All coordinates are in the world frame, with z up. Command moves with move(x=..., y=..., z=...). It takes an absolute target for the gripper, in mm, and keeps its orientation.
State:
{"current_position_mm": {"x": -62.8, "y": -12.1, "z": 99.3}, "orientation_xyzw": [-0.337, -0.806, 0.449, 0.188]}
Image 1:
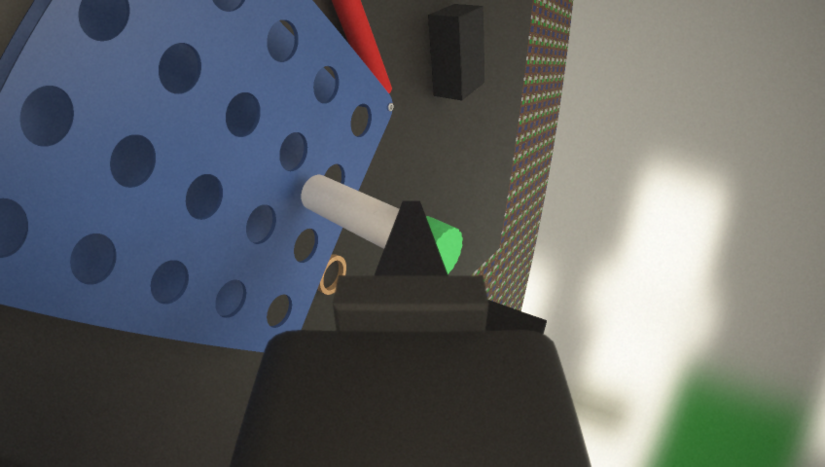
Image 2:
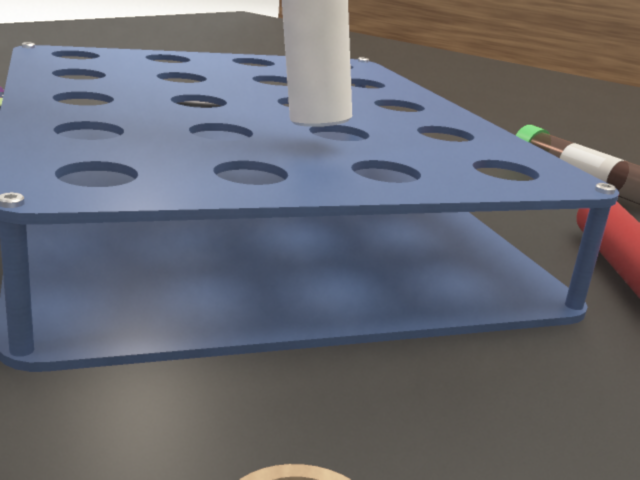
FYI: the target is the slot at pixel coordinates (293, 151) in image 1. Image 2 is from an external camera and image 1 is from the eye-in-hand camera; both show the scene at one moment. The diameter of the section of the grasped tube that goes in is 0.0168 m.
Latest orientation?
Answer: [-0.337, -0.806, 0.449, 0.188]
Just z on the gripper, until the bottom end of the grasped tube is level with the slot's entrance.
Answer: move(x=-62.8, y=-12.1, z=91.8)
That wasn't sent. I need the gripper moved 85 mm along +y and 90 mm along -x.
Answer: move(x=-152.8, y=72.9, z=99.3)
